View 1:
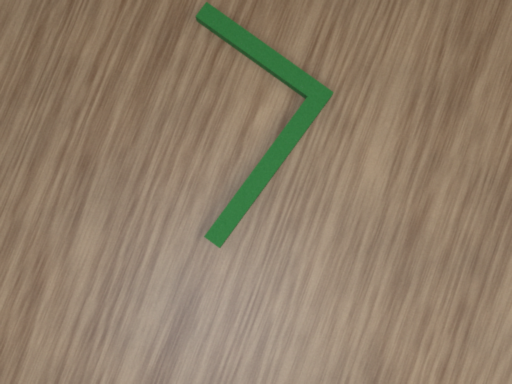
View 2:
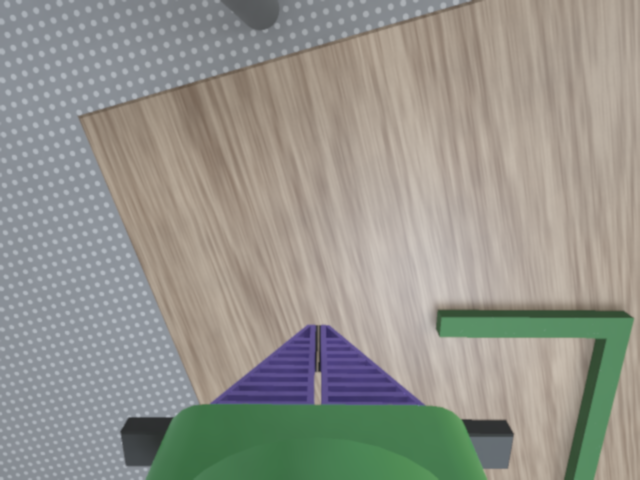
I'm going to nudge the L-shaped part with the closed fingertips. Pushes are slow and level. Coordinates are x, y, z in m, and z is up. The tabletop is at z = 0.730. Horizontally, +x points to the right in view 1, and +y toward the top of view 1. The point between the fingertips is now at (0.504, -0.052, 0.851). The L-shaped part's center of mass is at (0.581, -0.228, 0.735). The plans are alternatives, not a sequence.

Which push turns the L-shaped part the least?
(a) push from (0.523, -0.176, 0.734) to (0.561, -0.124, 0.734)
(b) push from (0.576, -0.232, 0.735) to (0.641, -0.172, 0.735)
(b)
